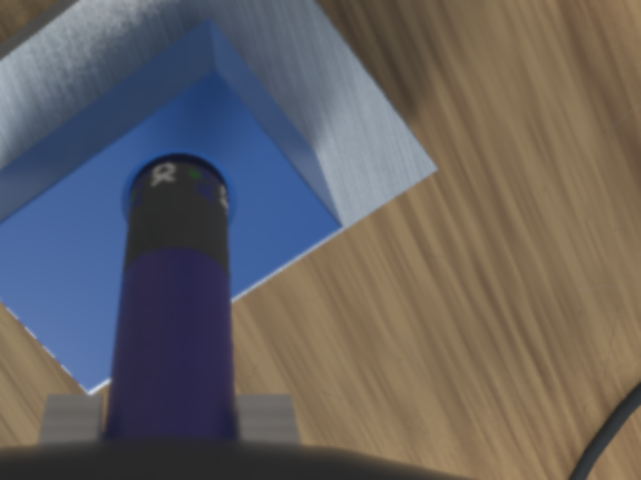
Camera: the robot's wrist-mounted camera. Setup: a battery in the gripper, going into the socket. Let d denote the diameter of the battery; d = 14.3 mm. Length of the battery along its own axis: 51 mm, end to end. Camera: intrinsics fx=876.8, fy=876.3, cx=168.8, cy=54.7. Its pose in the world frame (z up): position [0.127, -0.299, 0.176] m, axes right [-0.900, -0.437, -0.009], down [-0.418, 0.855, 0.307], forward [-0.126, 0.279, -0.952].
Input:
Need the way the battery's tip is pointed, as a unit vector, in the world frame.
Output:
[0.06, -0.17, -0.98]
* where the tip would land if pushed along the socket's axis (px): [178, 174]
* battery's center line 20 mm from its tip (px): [175, 297]
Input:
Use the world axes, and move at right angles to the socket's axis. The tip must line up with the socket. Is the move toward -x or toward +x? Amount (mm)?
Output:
2 mm -x
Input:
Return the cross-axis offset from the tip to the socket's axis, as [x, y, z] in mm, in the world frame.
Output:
[-2.2, 4.4, 0.0]
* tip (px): [178, 200]
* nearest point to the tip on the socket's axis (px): [179, 230]
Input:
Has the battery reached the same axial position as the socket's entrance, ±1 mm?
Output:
no
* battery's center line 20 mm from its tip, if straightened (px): [179, 274]
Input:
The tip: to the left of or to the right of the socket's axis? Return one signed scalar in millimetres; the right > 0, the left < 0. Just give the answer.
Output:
0
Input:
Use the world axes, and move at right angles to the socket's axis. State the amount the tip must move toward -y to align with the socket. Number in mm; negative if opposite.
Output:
-4
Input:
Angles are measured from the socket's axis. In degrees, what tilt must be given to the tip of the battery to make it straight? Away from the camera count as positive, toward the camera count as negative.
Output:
+10°
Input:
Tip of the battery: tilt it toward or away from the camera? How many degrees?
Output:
Away, 10°
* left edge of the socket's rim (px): [128, 202]
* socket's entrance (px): [178, 202]
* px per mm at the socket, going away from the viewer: 5.6
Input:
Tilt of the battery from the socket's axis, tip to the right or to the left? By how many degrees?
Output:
1° right
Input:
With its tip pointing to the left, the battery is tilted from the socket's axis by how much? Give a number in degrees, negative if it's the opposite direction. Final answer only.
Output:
-1
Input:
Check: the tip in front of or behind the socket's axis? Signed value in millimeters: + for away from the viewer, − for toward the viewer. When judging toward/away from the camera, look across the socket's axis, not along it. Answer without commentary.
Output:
-5
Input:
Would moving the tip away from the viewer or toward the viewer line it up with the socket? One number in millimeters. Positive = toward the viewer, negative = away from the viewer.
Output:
-5
